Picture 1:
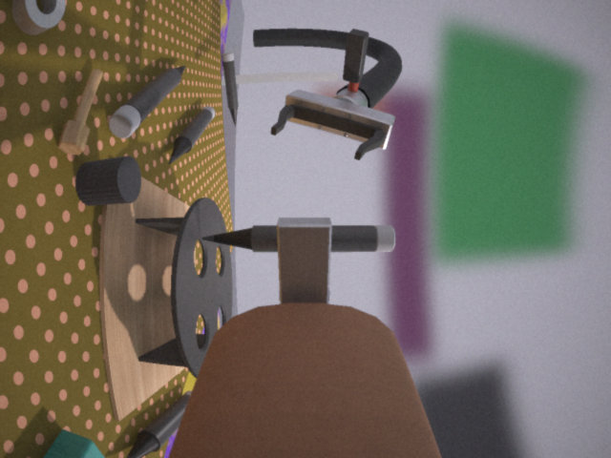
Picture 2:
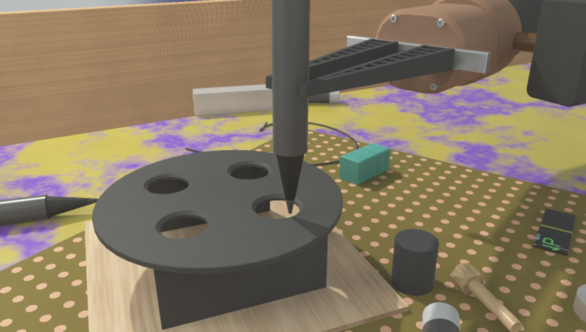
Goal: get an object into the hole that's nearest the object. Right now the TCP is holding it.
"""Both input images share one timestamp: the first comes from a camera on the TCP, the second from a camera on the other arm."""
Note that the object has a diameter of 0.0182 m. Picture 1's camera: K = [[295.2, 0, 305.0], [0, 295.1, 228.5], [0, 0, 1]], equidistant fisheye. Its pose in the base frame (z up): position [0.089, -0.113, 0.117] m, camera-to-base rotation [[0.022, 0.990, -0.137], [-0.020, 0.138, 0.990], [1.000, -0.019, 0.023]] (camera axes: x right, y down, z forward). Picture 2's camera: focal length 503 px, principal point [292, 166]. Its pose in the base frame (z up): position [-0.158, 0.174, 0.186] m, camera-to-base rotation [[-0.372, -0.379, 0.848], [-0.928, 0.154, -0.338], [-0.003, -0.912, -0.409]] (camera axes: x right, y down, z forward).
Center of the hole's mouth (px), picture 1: [201, 257]
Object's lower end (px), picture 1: [202, 238]
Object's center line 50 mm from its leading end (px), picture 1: [272, 238]
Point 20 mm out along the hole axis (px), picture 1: [228, 257]
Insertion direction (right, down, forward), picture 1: [-1.00, 0.02, -0.02]
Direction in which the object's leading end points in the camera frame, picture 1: [-1.00, 0.00, 0.00]
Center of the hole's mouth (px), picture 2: [277, 205]
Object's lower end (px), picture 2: [290, 213]
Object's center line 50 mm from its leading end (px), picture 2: [290, 126]
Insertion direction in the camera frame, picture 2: [0.00, 0.91, 0.41]
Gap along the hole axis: 1.7 mm
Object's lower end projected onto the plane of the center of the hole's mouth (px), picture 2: [290, 215]
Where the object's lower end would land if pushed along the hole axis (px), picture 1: [200, 238]
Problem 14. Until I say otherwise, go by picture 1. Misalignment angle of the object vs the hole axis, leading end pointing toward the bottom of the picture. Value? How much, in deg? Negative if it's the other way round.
-1
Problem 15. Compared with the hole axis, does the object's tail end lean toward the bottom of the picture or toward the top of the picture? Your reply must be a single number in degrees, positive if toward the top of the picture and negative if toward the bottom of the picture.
-1
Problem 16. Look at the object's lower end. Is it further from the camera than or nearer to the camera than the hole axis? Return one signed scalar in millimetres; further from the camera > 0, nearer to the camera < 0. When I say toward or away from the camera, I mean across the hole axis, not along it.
-1.6
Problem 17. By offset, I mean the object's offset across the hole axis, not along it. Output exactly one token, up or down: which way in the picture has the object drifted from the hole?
up
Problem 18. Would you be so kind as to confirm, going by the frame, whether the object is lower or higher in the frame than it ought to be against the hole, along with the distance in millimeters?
Higher, 13.5 mm
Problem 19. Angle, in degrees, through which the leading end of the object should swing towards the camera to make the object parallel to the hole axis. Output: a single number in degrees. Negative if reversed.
1
